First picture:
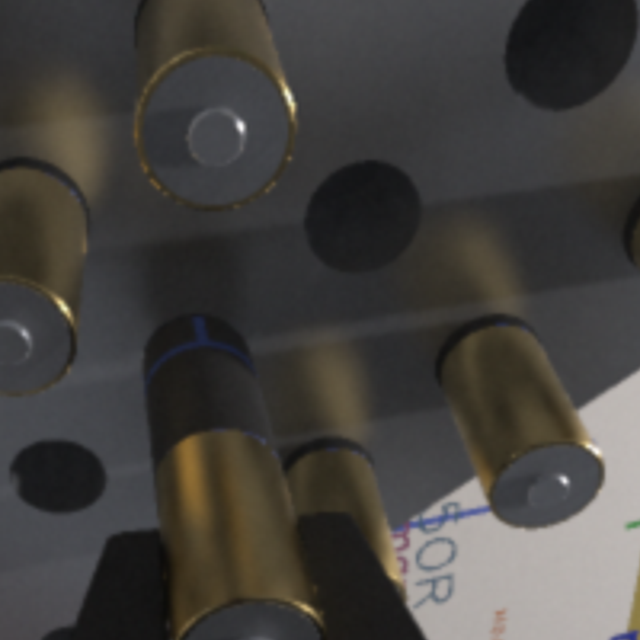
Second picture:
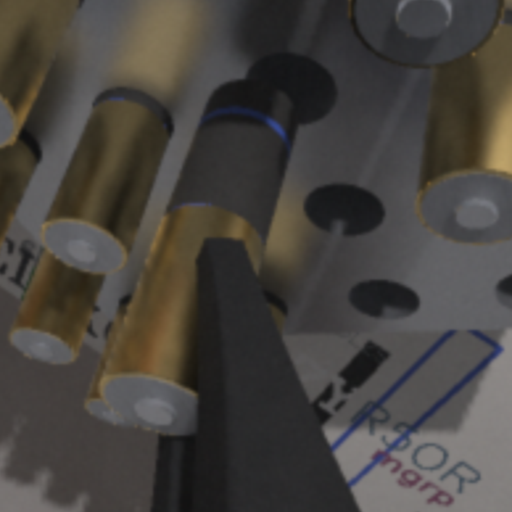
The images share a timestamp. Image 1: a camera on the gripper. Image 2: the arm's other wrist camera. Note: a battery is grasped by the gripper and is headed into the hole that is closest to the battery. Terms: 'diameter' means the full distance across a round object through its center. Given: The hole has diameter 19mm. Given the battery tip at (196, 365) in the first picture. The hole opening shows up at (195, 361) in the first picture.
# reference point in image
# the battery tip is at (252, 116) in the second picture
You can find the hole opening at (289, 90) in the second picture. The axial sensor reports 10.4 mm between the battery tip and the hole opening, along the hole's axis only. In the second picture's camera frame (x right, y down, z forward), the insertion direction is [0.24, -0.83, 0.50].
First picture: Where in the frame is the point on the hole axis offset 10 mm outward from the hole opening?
(198, 393)
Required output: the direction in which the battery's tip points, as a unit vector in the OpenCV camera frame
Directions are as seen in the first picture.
[-0.11, -0.66, 0.74]
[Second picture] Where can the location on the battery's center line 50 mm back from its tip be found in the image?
(183, 325)
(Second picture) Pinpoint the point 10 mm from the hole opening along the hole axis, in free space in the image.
(280, 126)
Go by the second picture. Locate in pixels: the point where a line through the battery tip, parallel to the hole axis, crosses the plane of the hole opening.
(262, 79)
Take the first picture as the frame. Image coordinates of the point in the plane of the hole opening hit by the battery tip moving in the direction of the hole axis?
(194, 332)
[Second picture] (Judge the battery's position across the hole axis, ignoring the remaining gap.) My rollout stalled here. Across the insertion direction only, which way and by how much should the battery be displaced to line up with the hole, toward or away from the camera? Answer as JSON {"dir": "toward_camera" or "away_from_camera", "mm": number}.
{"dir": "away_from_camera", "mm": 1.0}
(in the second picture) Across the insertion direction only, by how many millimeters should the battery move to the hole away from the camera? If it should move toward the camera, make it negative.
+1.0 mm
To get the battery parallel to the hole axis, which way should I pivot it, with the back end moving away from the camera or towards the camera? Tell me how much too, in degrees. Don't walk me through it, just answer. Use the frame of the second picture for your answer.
away, 4 degrees
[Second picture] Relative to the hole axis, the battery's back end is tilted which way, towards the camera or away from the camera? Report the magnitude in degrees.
towards, 4 degrees
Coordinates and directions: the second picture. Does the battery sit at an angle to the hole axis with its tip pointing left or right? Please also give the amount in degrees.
right, 2 degrees
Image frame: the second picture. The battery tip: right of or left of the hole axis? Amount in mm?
left, 5.9 mm
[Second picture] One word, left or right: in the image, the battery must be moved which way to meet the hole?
right
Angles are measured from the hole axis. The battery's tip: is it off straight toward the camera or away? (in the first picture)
Away, by 2°.
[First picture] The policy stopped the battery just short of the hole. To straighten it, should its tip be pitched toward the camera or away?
Its tip should be pitched toward the camera.
